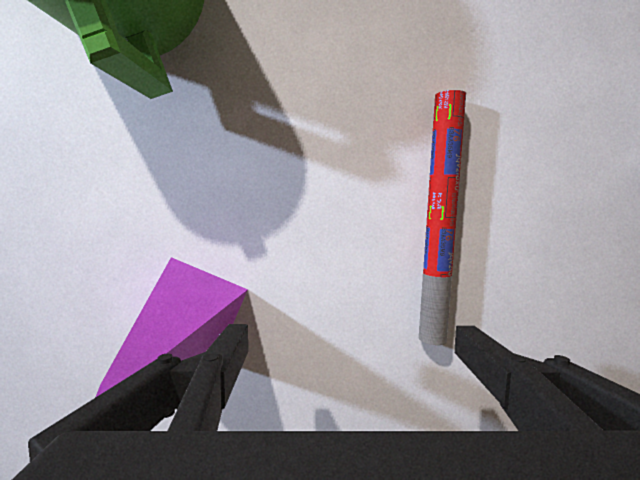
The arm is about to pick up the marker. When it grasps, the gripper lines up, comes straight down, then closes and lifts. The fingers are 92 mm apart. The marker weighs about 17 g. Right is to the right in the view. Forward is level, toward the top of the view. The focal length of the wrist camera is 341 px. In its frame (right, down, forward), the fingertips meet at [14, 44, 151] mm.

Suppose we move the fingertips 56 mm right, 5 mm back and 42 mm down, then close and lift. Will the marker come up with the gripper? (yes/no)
no

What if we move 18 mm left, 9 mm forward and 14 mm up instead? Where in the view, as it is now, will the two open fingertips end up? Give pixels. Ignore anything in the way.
[196, 331] and [427, 333]

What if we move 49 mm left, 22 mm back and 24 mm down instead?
[163, 360] and [341, 361]

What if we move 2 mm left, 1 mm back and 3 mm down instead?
[245, 337] and [448, 338]

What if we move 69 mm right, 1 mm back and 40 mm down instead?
[385, 309] and [546, 310]
